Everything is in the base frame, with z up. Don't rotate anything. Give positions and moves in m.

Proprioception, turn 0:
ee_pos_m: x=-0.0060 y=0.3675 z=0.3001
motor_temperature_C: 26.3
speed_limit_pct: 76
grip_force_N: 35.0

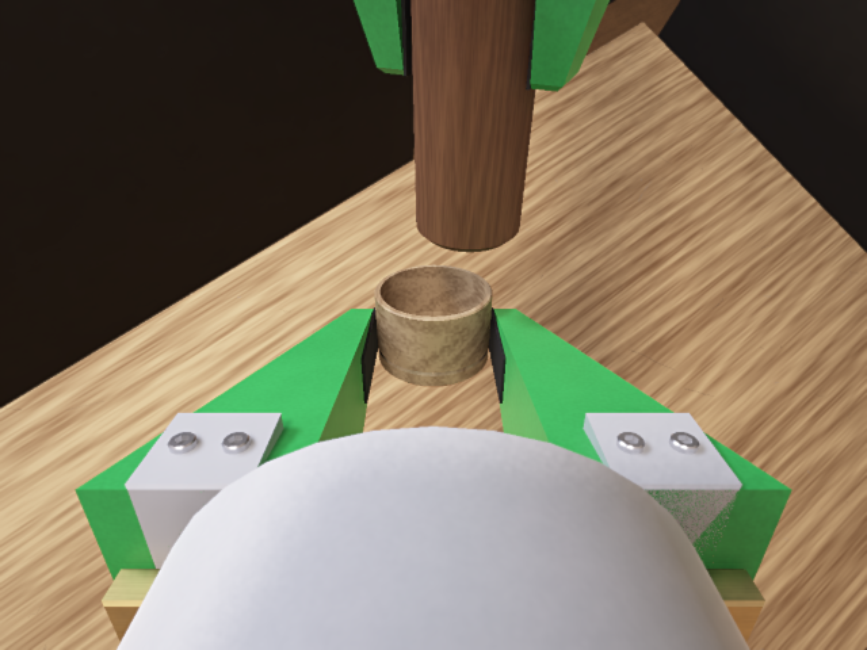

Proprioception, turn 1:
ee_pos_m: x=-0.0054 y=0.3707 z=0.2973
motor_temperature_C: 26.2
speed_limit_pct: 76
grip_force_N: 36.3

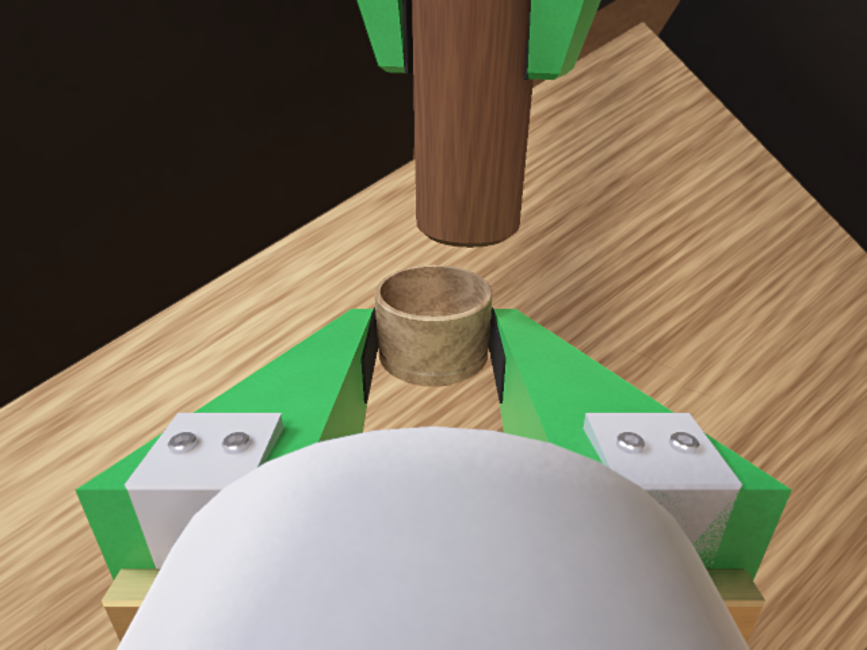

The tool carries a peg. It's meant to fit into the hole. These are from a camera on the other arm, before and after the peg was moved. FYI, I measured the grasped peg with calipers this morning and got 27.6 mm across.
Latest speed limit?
76%
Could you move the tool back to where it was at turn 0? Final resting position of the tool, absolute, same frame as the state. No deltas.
x=-0.0060 y=0.3675 z=0.3001
